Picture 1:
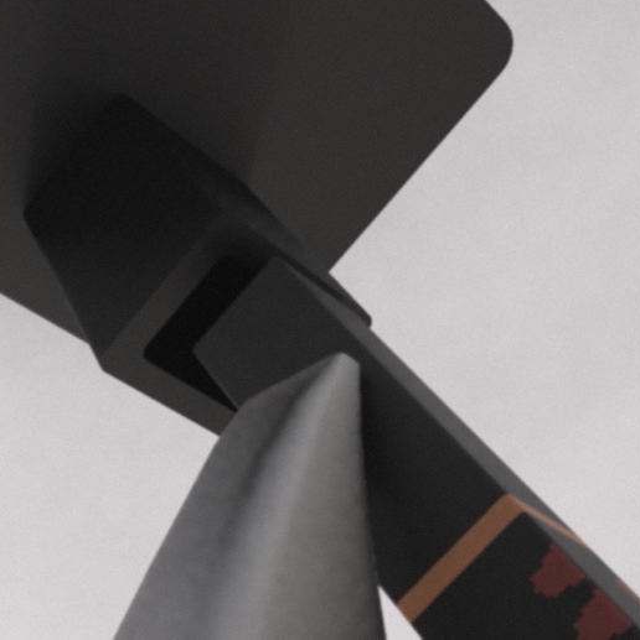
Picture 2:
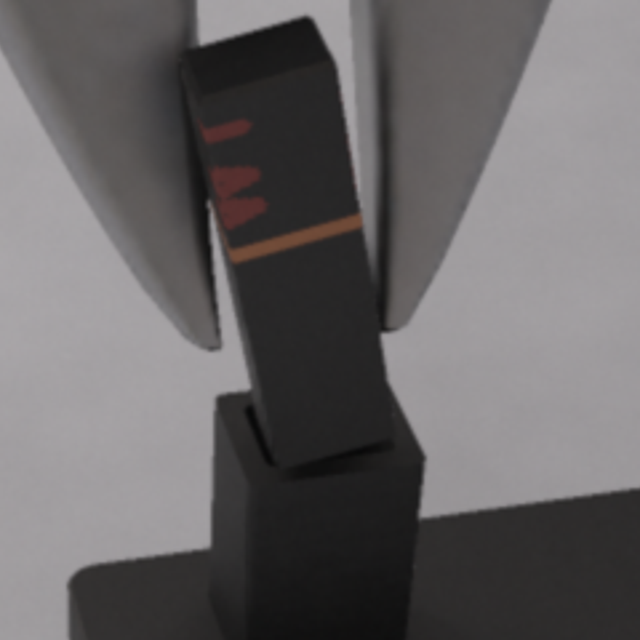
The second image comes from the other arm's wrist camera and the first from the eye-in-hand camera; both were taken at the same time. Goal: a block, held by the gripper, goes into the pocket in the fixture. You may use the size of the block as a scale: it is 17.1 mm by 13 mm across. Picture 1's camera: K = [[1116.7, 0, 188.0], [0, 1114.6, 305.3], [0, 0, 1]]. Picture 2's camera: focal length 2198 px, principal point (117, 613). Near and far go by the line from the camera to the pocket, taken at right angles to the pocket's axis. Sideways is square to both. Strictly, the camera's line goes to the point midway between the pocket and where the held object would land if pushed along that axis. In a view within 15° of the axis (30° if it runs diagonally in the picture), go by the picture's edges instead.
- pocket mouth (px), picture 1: (241, 342)
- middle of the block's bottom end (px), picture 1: (274, 328)
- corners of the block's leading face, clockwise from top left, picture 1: (270, 259), (347, 314), (277, 390), (195, 343)
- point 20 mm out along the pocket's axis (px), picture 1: (319, 449)
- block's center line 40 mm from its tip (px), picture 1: (527, 610)
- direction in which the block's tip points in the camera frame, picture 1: [-0.47, -0.57, 0.68]
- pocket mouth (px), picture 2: (318, 427)
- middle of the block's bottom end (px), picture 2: (326, 428)
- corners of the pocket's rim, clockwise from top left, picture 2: (241, 405), (367, 389), (398, 450), (267, 468)
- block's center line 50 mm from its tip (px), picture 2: (268, 120)
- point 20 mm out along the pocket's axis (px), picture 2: (326, 308)
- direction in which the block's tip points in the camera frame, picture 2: [0.21, 0.70, 0.68]
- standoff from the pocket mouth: 3 mm
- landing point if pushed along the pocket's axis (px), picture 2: (325, 444)
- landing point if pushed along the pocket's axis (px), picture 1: (264, 316)
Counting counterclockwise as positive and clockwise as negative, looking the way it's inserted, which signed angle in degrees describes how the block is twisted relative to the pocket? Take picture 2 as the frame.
-2°
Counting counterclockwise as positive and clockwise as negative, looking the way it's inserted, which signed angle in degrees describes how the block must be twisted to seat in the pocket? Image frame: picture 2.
2°
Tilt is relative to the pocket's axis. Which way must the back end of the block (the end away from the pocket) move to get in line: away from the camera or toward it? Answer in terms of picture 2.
Away from the camera
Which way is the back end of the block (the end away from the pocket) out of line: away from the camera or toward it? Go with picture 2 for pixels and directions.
Toward it
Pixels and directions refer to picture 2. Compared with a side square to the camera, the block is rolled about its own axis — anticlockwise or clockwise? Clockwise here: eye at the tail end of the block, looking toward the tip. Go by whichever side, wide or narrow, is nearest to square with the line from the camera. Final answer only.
anticlockwise
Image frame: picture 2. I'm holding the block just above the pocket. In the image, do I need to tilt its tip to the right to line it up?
No
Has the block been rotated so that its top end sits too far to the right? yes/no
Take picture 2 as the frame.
no
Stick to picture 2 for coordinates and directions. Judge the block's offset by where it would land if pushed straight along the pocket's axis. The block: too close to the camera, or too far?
Too close
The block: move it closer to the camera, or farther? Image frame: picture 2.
Farther
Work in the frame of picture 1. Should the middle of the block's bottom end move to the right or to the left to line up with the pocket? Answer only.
left
